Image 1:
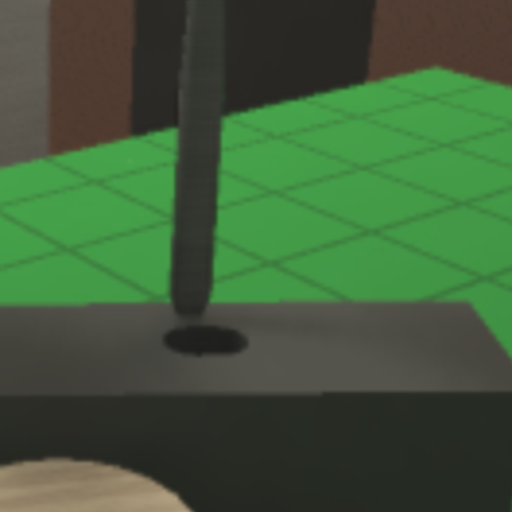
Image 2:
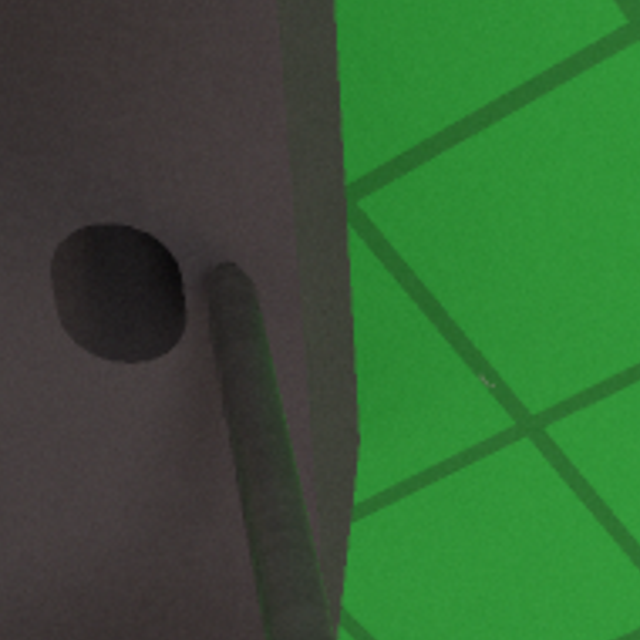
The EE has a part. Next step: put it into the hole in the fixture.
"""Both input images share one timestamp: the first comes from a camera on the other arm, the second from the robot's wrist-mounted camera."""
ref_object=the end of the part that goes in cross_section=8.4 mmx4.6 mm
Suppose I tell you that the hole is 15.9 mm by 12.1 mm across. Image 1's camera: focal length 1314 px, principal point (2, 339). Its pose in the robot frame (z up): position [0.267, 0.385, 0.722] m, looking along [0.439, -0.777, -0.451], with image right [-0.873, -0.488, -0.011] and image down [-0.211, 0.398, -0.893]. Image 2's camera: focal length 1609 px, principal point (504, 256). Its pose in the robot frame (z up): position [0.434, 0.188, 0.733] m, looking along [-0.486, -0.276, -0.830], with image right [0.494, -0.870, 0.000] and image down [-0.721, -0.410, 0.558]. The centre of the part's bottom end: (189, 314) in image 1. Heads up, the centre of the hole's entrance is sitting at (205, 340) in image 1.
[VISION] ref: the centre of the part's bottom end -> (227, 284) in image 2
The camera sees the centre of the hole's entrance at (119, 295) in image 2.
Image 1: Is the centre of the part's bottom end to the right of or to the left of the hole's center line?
left
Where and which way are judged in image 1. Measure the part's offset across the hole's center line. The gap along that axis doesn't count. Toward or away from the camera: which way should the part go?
Toward the camera
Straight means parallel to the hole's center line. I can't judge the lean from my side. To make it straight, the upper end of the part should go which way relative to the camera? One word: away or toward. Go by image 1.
toward
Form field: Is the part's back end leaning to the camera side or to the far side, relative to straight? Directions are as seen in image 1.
The back end leans 15° to the far side.
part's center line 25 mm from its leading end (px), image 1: (196, 184)
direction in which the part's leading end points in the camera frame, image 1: [-0.03, 0.98, 0.21]
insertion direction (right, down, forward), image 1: [0.01, 0.89, 0.45]
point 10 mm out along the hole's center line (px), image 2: (96, 361)
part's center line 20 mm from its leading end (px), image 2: (256, 426)
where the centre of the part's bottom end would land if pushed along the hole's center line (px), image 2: (228, 280)
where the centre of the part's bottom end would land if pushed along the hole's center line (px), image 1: (188, 316)
